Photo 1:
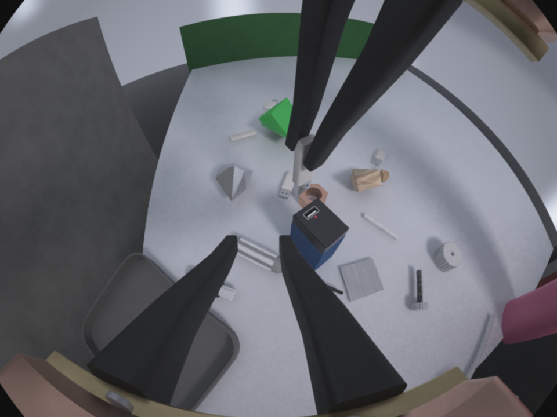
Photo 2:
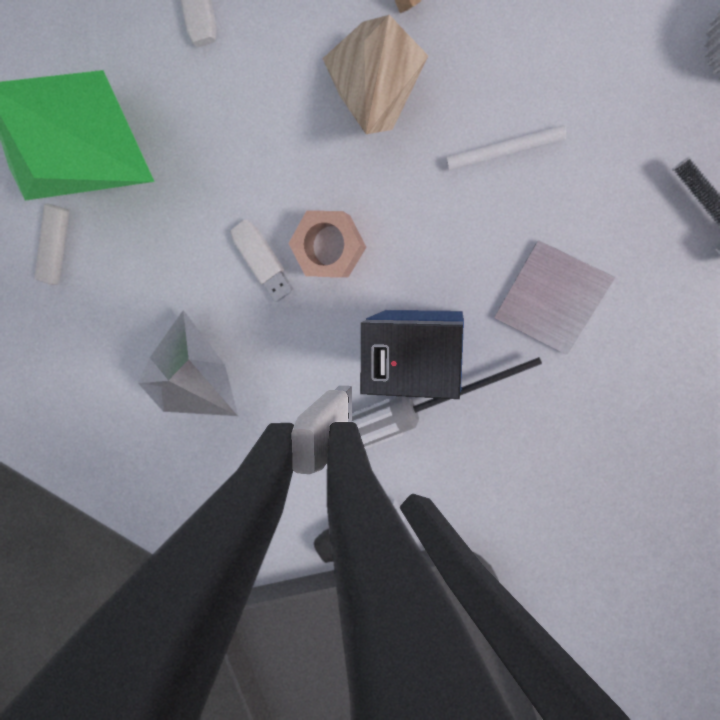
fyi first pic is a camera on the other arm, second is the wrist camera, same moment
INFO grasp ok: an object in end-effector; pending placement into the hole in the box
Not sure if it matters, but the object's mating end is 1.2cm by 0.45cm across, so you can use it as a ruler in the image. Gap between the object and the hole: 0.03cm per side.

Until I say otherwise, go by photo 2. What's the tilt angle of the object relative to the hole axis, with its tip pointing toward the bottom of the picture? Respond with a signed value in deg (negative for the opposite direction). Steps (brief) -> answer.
Tip at (345, 403)
30 mm back along its center line: (320, 431)
If it were straight, that would be at (319, 431)
The difference has a component of 0.3 px toward the bottom of the picture
At about 3.55 px/mm, that's 0.3 / 3.55 = 0.1 mm
Its rear end leans asin(0.1 / 30) = 0° that way
=> 0

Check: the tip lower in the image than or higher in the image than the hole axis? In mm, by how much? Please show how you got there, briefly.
Tip at (345, 403), hole at (380, 362)
Gap along the axis ≈ 30.4 mm
Pushed straight in, it lands at (363, 383)
Its miss has a component of 21.1 px toward the bottom of the picture
Scale that way ≈ 2.51 px/mm
Offset = 21.1 / 2.51 = 8.4 mm
=> 8.4 mm lower

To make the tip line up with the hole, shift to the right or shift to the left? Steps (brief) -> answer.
Tip at (345, 403), hole at (380, 362)
Gap along the axis ≈ 30.4 mm
Pushed straight in, it lands at (363, 383)
Its miss has a component of 16.9 px to the left
Scale that way ≈ 2.52 px/mm
Offset = 16.9 / 2.52 = 6.7 mm
=> Right

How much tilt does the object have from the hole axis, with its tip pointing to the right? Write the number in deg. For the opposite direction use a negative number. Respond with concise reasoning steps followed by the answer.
Tip at (345, 403)
30 mm back along its center line: (320, 431)
If it were straight, that would be at (319, 431)
The difference has a component of 0.5 px to the right
At about 3.57 px/mm, that's 0.5 / 3.57 = 0.1 mm
Its rear end leans asin(0.1 / 30) = 0° that way
=> 0

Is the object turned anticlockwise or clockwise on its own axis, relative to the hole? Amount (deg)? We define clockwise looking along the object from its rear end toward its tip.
0 deg
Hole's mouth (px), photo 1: (311, 212)
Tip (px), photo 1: (301, 190)
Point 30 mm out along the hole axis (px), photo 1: (316, 190)
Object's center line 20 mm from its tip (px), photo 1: (304, 170)
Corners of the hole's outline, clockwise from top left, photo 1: (303, 214), (314, 206), (318, 210), (307, 218)
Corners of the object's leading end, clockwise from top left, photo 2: (338, 385), (352, 385), (352, 420), (338, 420)
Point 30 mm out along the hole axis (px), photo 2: (365, 378)
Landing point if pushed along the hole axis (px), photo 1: (298, 212)
